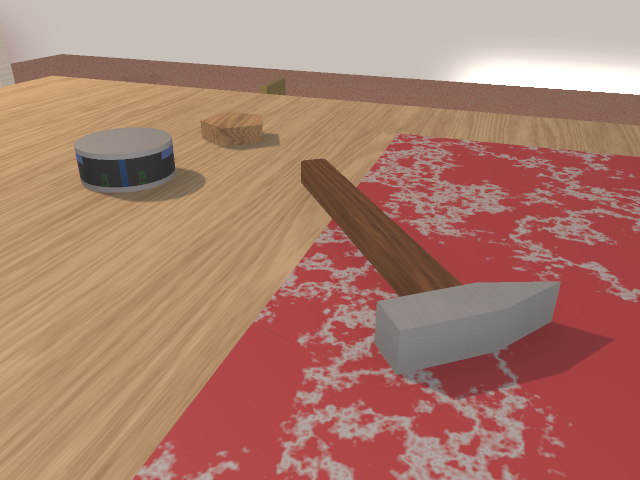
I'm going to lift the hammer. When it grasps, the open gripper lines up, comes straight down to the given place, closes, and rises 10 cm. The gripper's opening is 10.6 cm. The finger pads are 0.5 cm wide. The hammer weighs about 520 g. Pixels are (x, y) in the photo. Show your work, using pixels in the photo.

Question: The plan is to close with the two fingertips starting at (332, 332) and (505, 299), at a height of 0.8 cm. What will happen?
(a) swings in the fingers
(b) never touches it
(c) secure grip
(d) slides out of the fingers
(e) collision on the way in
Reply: Way in: clear.
The fingers overlap it by 1.2 cm from their tips.
Width at the pads: 2.3 cm
Once gripped, the pads press on it head-on.
Weight: about 520 g
Center of mass: (441, 304), 0.1 cm horizontally from the middle of where it's gripped
The pads can hold that.
Answer: c
